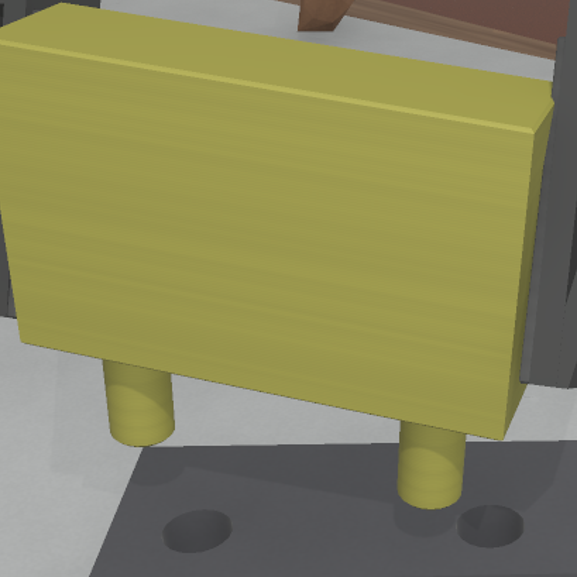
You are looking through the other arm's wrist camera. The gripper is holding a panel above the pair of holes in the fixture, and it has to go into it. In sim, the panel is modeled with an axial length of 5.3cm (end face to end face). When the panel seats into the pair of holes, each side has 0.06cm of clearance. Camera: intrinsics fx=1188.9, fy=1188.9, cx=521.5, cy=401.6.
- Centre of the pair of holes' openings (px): (344, 528)
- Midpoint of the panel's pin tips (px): (283, 462)
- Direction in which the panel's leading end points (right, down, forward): [-0.09, 0.84, 0.53]
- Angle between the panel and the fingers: 28.1 degrees
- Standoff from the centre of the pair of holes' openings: 11.2 mm
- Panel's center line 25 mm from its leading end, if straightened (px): (262, 292)
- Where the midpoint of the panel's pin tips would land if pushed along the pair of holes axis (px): (292, 528)
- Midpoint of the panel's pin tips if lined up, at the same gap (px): (337, 461)
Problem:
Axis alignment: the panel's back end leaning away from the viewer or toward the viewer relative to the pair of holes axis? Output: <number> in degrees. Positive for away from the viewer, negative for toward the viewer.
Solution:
-1.1
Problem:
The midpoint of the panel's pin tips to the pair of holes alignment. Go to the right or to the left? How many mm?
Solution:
7.0 mm right
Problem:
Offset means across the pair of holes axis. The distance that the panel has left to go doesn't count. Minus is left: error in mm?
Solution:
-7.0 mm
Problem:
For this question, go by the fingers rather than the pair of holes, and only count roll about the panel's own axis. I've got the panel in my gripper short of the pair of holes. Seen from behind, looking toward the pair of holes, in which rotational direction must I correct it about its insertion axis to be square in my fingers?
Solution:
Clockwise
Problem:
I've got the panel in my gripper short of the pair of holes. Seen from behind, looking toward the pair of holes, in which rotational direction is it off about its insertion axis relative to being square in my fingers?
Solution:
Counter-clockwise
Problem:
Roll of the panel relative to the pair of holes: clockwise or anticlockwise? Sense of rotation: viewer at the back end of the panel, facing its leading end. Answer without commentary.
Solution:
Clockwise
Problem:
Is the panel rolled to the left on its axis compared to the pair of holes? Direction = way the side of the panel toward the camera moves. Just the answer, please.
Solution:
Yes
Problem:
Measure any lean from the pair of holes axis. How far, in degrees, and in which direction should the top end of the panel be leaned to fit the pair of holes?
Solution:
5.0° to the left
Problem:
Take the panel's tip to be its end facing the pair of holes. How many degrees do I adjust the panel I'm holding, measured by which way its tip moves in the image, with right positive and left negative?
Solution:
5.0°
